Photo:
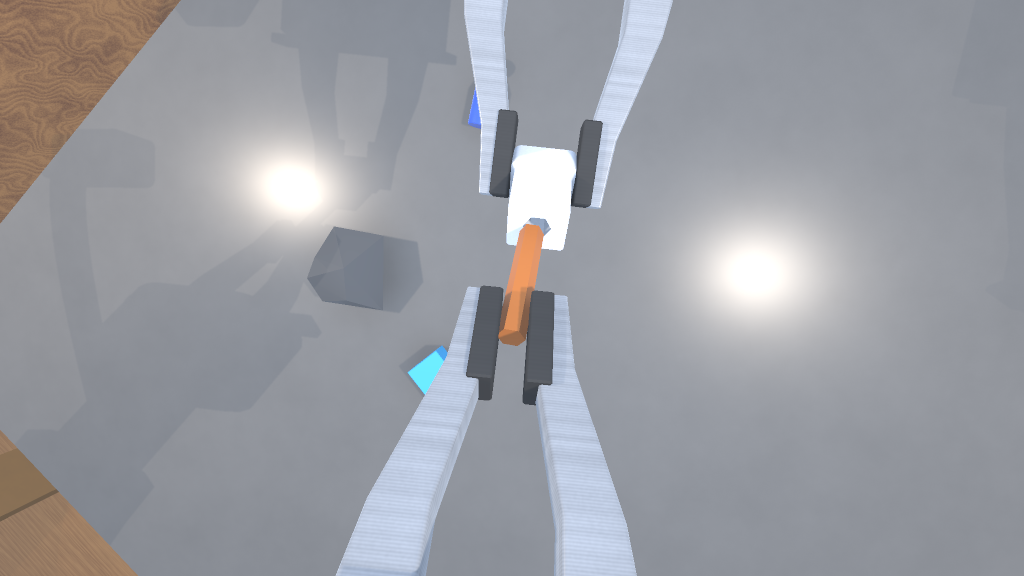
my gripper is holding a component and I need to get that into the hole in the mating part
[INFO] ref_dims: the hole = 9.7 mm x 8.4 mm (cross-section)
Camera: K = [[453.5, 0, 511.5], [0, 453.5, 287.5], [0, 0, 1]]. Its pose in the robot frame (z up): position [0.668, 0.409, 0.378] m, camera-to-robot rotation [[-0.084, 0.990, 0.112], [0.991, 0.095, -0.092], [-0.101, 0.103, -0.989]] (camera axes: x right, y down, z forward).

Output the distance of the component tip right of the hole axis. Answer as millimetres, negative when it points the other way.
-1.5
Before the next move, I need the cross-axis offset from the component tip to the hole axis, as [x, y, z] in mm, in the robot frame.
[-1.6, 1.7, 1.5]
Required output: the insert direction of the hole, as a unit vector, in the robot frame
[-0.68, -0.02, -0.73]
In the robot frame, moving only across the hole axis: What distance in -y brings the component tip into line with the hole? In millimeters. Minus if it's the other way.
-1.7
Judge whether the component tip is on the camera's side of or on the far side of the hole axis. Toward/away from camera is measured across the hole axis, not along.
far side
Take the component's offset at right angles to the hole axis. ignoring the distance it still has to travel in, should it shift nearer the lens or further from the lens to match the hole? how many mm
nearer the lens, 2.3 mm
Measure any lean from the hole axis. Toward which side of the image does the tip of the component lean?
Right
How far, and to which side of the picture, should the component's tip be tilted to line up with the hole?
3° to the left
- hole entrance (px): x=537, y=227
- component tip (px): x=531, y=232
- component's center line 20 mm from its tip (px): x=523, y=275
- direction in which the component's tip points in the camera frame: [0.16, -0.74, 0.65]
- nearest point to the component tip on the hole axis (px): x=536, y=228
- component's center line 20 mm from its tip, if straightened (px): x=526, y=275
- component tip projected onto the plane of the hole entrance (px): x=531, y=232
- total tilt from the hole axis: 3 degrees
